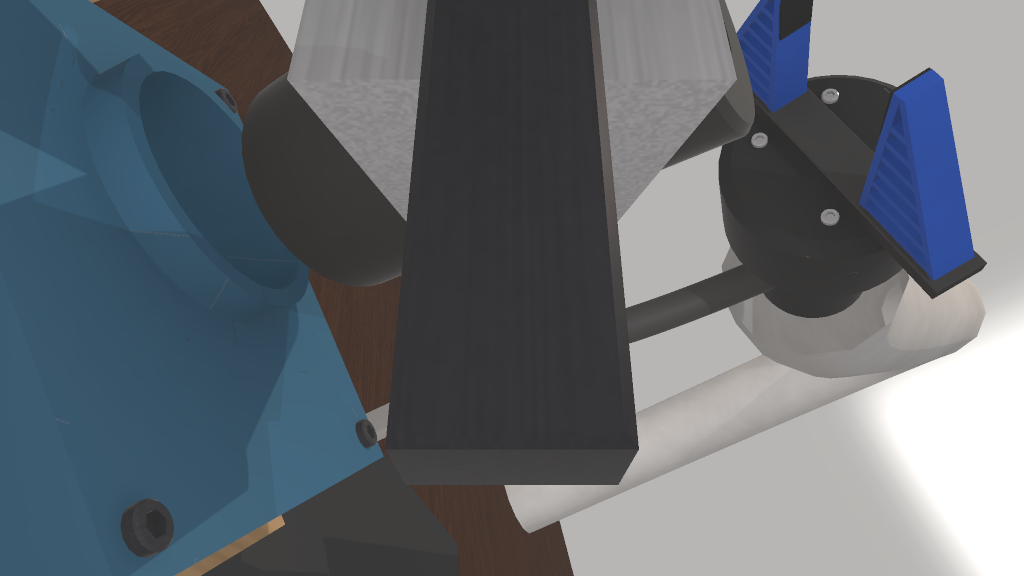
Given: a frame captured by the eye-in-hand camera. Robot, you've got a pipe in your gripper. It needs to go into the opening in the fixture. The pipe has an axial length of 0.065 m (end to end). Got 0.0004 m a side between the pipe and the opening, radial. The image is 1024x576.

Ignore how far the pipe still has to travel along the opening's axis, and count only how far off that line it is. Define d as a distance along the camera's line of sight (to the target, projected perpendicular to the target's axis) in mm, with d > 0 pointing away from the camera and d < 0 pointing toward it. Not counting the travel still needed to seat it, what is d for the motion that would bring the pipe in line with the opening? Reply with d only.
-5.7
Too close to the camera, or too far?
Too far.
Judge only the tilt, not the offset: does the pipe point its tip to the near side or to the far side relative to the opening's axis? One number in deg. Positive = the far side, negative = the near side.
+26
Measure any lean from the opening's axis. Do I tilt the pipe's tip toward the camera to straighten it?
Yes.
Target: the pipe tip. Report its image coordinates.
(338, 182)
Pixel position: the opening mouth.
(229, 182)
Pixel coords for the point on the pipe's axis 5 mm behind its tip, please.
(359, 171)
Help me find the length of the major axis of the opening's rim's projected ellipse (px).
253 px
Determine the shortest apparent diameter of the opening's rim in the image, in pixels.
93 px
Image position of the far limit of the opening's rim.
(266, 167)
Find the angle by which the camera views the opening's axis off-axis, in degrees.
68 deg
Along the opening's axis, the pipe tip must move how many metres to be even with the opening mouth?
0.0141 m
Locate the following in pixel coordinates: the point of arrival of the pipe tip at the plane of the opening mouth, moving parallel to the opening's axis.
(267, 218)
